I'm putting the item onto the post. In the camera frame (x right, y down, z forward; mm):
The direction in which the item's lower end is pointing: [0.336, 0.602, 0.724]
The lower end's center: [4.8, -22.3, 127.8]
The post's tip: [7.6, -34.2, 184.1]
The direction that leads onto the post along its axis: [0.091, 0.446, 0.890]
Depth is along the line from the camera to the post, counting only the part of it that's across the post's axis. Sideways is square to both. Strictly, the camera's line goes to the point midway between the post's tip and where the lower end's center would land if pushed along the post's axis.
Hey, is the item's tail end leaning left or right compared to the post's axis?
Left

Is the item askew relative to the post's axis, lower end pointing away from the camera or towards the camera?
Towards

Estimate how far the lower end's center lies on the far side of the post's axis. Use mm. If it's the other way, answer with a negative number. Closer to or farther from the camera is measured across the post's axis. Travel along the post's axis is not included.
-35.9
